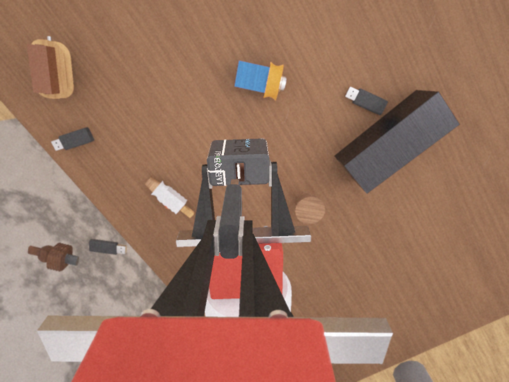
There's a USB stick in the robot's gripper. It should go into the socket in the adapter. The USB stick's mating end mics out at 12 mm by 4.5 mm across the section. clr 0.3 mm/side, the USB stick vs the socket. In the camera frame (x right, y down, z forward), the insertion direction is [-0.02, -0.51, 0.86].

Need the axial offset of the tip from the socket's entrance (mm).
17.7 mm
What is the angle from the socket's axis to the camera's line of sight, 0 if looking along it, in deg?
27°
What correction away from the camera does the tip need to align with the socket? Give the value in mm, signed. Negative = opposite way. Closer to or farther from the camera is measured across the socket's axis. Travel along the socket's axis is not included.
-1.2
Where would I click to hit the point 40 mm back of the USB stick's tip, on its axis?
(230, 230)
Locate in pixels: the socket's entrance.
(240, 172)
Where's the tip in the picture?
(235, 188)
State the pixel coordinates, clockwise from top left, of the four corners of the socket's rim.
(235, 163), (243, 162), (244, 181), (236, 181)
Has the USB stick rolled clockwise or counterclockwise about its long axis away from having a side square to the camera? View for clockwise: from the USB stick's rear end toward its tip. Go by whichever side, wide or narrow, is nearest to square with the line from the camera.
counterclockwise
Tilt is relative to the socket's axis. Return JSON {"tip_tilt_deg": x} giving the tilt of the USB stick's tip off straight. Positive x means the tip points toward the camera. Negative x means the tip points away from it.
{"tip_tilt_deg": -3}
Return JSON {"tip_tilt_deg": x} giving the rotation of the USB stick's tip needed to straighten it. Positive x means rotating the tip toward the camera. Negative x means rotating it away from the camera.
{"tip_tilt_deg": 3}
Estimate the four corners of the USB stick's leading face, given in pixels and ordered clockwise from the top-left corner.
(231, 178), (239, 178), (239, 197), (231, 197)
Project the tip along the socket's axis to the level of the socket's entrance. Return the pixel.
(236, 173)
